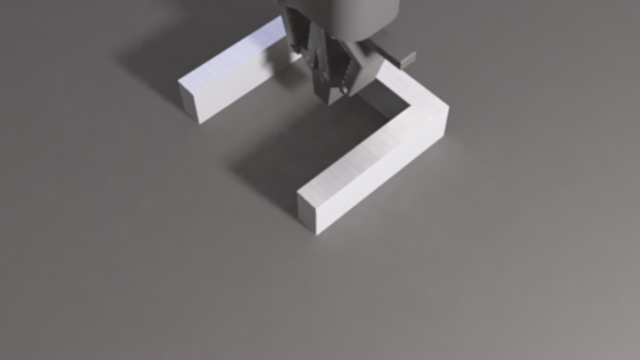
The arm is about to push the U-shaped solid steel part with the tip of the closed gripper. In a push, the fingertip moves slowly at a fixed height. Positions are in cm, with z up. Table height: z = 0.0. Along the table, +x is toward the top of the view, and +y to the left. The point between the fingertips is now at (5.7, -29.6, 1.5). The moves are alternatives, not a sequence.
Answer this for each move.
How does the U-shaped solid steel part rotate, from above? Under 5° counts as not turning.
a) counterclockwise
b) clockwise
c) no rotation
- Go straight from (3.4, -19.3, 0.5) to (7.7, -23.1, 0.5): b
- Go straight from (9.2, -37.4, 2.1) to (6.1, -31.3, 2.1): c
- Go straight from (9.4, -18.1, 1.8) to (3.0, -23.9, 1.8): a
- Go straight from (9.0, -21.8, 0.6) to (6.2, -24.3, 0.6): a
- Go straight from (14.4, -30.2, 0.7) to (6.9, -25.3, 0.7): a
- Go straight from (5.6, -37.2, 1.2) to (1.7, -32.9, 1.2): b
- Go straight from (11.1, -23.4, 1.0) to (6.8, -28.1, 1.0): c
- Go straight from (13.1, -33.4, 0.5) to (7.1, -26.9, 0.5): a
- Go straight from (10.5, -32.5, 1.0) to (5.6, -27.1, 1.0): a
